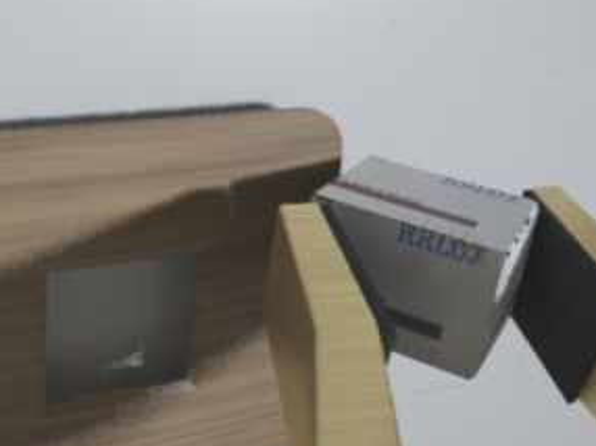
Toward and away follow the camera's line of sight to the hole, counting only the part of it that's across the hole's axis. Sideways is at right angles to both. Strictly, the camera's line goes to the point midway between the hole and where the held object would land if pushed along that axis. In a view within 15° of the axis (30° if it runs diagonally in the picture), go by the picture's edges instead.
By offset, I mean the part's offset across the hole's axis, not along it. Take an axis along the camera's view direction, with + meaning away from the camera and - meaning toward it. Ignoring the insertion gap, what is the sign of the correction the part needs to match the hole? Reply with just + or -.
-
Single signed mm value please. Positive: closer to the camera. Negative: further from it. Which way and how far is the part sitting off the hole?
-12.2
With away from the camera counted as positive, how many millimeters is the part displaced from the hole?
12.2 mm
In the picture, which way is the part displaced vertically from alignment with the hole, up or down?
Up
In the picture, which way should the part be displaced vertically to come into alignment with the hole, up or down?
Down
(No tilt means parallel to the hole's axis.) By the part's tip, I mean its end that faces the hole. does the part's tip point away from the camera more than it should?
no
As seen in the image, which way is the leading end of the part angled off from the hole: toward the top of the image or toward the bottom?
bottom
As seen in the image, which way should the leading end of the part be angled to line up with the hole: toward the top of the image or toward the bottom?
top
